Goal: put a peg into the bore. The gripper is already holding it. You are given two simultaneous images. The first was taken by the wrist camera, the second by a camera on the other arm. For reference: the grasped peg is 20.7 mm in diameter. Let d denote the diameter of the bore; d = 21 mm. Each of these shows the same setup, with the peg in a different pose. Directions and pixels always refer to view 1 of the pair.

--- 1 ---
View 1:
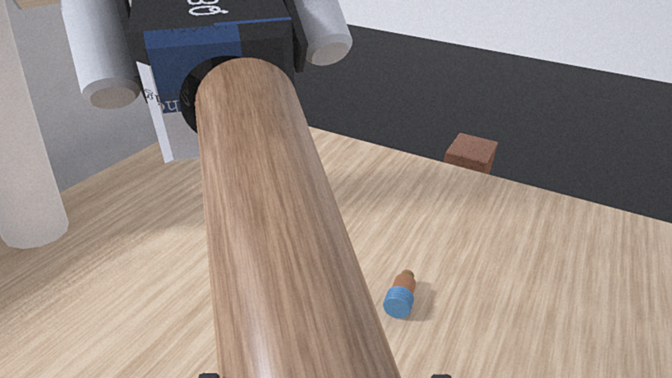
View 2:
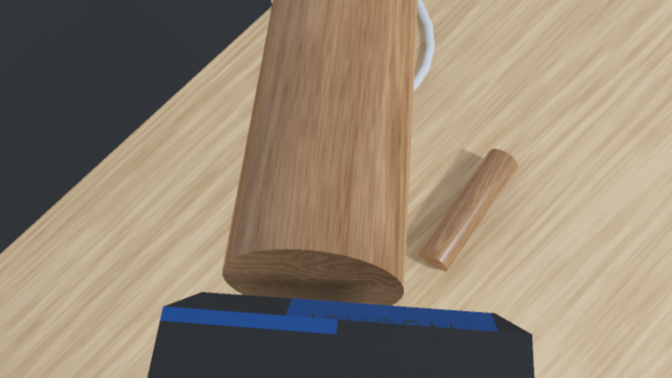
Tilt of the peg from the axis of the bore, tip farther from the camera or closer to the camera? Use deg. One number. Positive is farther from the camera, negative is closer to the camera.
0
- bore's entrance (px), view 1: (230, 102)

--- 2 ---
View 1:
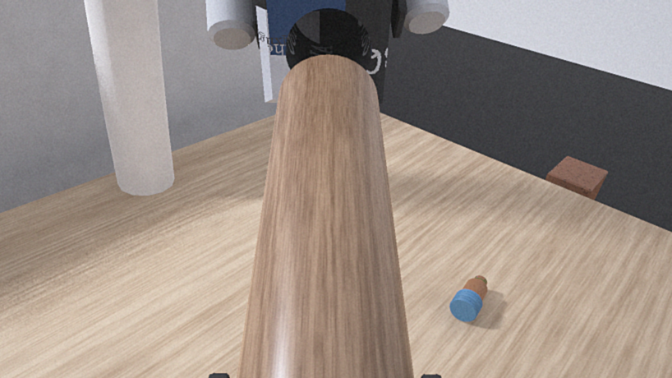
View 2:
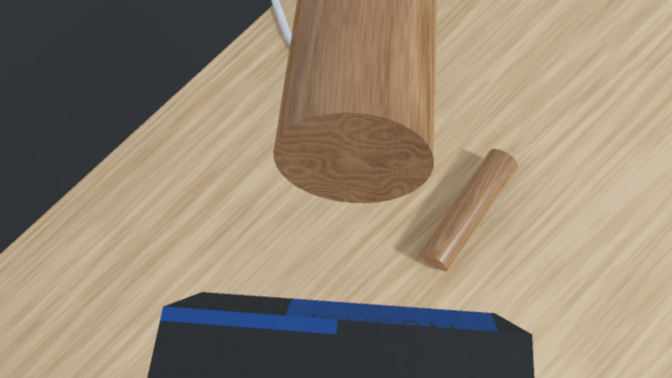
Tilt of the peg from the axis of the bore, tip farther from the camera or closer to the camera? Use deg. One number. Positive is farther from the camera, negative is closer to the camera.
0
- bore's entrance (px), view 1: (328, 52)

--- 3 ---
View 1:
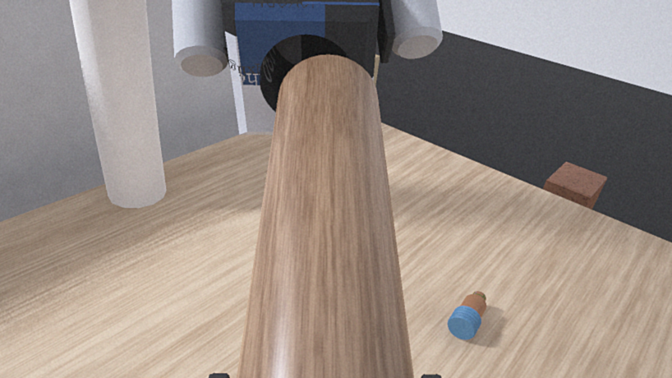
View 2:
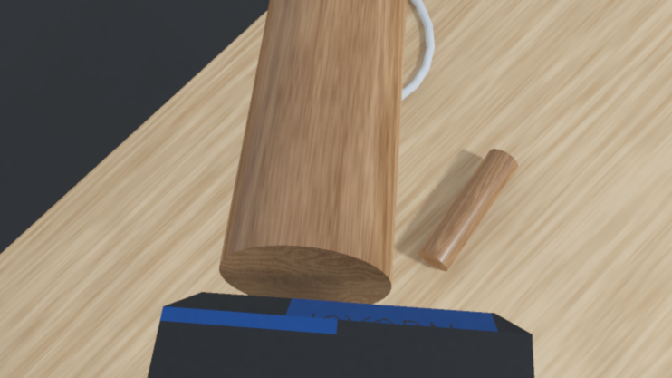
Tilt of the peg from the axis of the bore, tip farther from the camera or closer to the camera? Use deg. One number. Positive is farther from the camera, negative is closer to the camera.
0
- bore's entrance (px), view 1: (307, 82)

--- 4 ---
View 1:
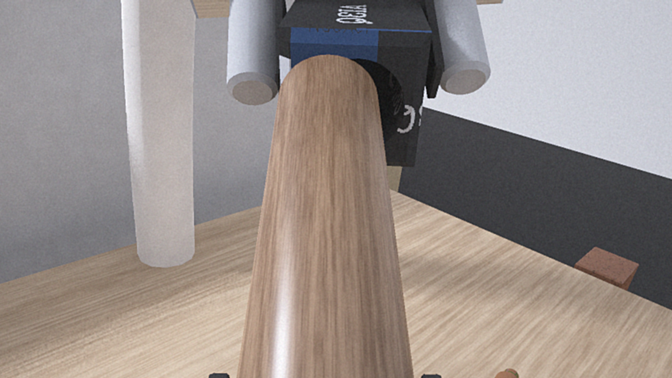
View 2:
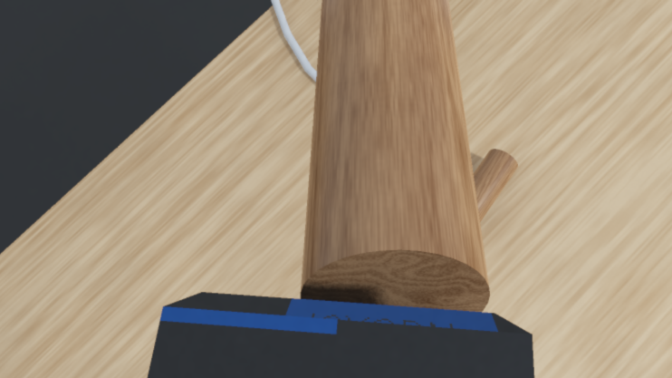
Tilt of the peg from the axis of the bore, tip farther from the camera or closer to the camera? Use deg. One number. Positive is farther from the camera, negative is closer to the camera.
-9
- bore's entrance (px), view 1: (356, 107)
